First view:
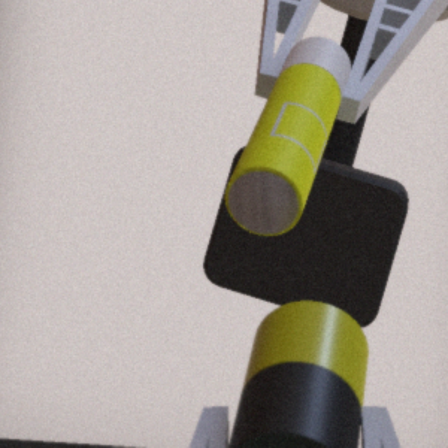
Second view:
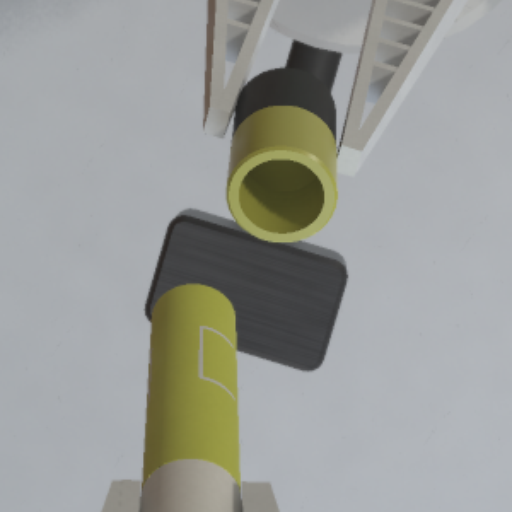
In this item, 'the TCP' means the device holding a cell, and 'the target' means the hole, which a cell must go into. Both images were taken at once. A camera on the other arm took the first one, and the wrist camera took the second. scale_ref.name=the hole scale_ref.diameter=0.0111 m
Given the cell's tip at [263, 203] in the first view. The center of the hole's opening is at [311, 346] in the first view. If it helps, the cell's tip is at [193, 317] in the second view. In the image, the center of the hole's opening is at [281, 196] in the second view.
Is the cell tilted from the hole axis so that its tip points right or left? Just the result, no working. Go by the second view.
left

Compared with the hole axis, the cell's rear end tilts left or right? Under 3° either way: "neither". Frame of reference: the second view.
right

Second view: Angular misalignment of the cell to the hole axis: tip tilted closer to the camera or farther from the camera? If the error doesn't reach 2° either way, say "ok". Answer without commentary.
ok

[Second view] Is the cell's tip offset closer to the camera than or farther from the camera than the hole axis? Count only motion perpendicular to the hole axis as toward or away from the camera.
farther

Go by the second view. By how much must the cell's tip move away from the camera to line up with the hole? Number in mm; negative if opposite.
-10.8
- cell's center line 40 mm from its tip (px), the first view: [314, 75]
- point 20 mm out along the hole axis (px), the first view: [327, 256]
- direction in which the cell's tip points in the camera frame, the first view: [-0.18, 0.40, -0.90]
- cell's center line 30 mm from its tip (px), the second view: [191, 477]
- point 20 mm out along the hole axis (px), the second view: [277, 282]
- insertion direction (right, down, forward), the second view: [0.09, -0.45, 0.89]
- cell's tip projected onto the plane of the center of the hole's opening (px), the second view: [201, 259]
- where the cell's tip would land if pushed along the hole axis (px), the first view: [247, 261]
